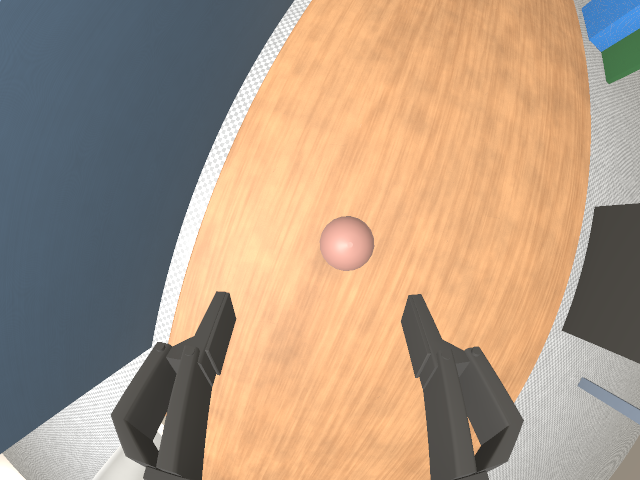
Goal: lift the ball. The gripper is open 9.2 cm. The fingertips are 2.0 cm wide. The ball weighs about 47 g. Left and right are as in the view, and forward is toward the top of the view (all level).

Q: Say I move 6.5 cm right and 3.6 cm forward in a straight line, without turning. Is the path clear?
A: Yes
